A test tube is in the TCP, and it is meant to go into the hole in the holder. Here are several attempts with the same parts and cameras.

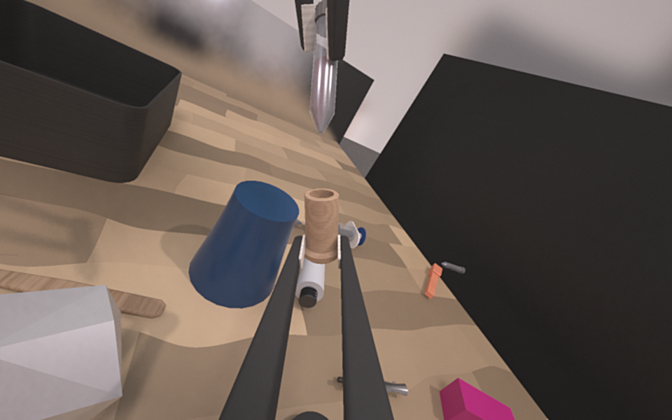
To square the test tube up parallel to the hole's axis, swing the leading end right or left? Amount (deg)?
Right, 4°
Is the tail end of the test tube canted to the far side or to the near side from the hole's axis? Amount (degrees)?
Far side, 33°
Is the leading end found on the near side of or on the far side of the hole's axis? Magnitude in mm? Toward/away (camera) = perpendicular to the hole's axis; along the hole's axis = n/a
Far side, 0.2 mm
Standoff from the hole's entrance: 24.3 mm

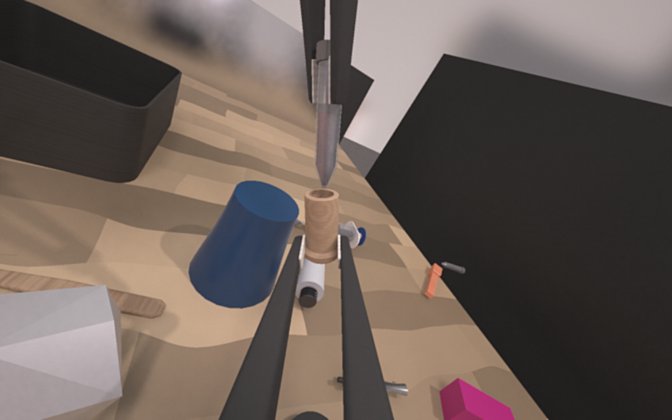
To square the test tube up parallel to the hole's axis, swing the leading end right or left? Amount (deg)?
Right, 3°
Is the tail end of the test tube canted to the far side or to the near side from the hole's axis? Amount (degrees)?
Far side, 8°
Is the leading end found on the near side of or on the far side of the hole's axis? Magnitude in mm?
Far side, 2.7 mm
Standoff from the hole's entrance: 1.9 mm

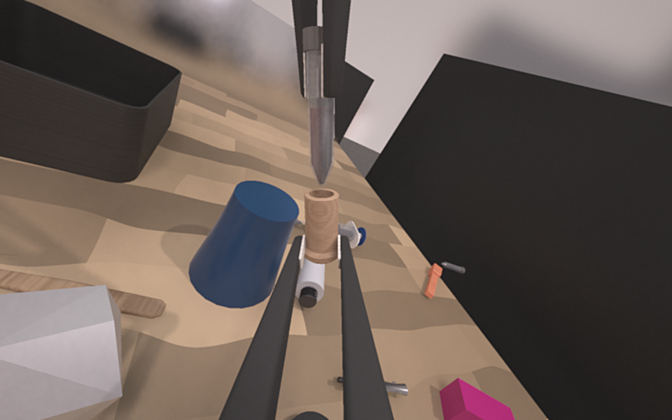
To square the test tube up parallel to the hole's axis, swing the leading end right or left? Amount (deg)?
0°
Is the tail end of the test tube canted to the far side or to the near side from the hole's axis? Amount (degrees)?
0°
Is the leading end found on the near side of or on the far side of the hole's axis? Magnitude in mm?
0.0 mm
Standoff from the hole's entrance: 3.7 mm

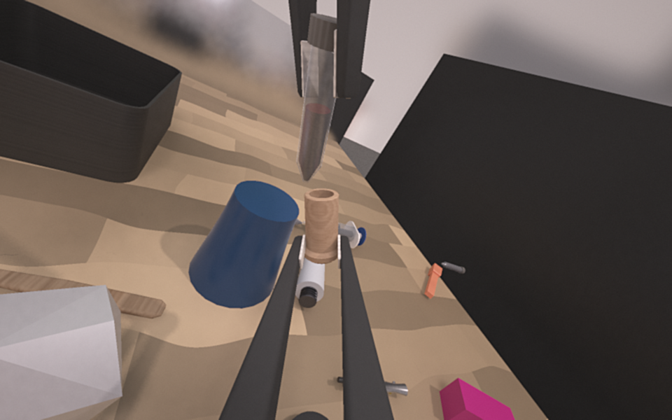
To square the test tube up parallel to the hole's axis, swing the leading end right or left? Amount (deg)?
Right, 10°
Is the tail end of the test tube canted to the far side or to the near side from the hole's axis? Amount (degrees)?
Near side, 20°
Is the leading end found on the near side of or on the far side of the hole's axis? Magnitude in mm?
Near side, 1.8 mm
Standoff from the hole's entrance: 6.1 mm
